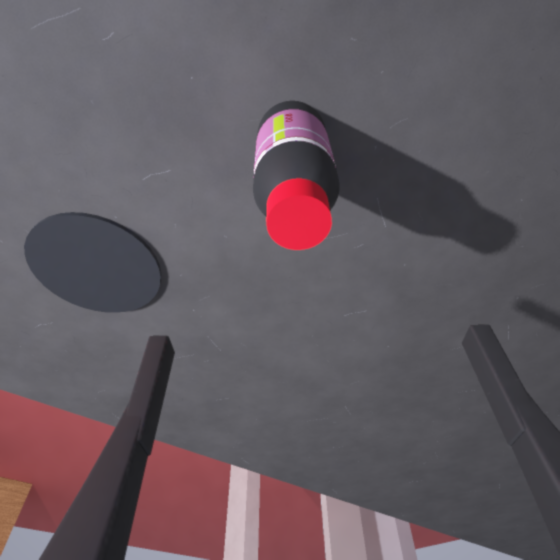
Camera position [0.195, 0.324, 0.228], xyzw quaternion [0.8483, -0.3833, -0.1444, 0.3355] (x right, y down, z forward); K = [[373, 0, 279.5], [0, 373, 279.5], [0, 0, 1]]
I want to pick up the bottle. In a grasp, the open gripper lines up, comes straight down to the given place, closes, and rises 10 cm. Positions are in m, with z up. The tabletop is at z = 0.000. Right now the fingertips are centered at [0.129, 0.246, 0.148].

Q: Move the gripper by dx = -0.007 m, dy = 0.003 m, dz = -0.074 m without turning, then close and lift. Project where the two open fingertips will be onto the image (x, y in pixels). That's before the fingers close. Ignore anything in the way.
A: [190, 228] and [393, 220]

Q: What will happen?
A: It slips out of the fingers as they lift.

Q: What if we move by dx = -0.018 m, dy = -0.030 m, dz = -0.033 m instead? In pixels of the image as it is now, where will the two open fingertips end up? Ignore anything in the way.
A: [223, 331] and [437, 323]

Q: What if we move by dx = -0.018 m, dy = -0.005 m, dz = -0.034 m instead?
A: [177, 305] and [404, 297]

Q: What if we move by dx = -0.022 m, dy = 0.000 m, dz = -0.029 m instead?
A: [159, 312] and [392, 304]

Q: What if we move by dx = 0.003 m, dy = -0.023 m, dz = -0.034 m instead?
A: [238, 297] and [469, 289]
